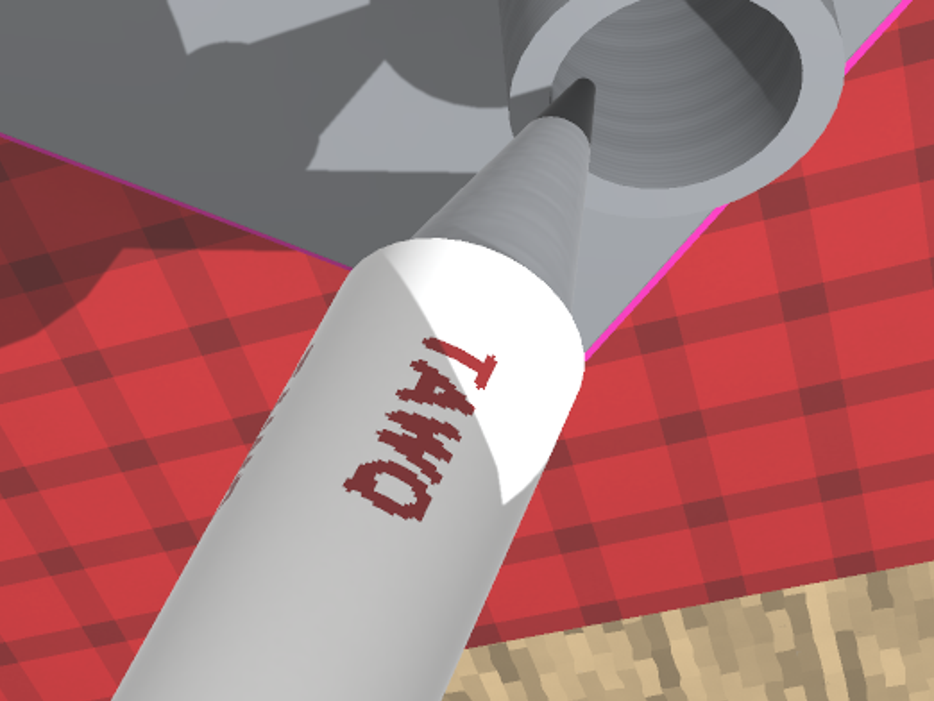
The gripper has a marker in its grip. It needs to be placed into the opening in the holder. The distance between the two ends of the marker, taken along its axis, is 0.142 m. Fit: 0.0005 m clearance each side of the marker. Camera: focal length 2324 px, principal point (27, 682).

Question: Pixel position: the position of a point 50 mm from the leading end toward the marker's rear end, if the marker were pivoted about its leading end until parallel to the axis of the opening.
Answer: (647, 594)
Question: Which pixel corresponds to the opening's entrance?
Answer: (674, 93)
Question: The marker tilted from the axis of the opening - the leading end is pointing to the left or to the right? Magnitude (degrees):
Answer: Right, 20°
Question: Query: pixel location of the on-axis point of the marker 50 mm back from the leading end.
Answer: (363, 531)
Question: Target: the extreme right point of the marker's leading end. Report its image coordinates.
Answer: (595, 87)
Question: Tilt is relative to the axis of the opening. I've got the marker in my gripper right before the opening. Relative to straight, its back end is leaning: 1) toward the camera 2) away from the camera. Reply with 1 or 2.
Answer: 1
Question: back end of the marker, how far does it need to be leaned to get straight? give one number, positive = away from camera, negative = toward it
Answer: +8°
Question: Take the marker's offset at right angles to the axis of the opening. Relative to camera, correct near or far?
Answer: Far
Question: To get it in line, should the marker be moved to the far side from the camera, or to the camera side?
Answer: To the far side from the camera, 2.7 mm.
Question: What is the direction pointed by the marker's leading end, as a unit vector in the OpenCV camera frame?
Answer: [0.42, -0.71, 0.56]
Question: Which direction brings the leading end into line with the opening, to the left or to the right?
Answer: Right
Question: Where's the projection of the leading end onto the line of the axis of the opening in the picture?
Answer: (675, 97)
